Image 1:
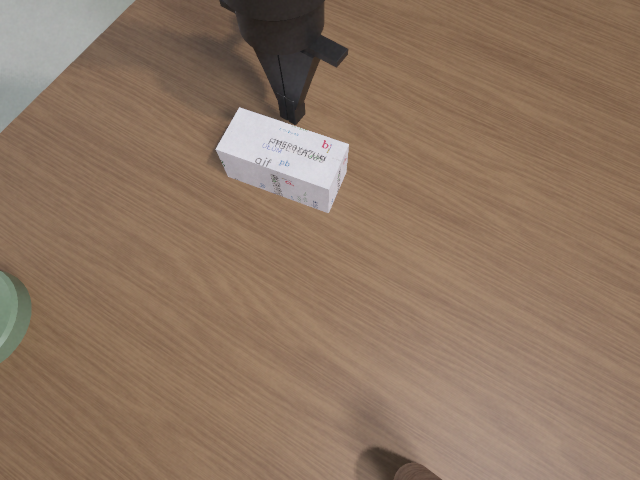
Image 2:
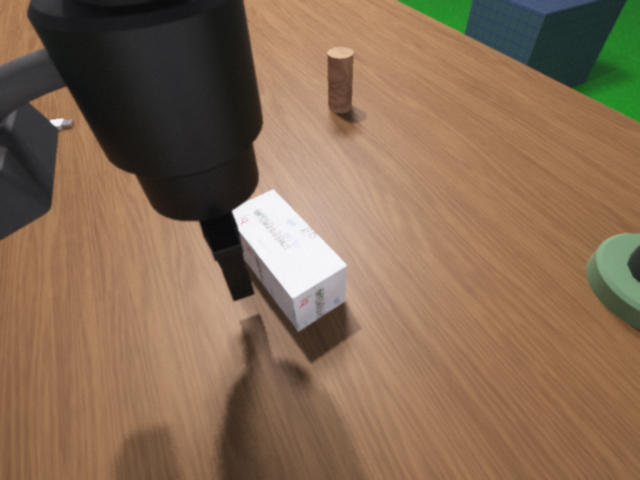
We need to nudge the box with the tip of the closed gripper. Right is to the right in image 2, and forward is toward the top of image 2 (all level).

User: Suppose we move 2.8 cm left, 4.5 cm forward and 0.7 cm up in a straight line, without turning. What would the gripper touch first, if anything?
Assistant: Nothing
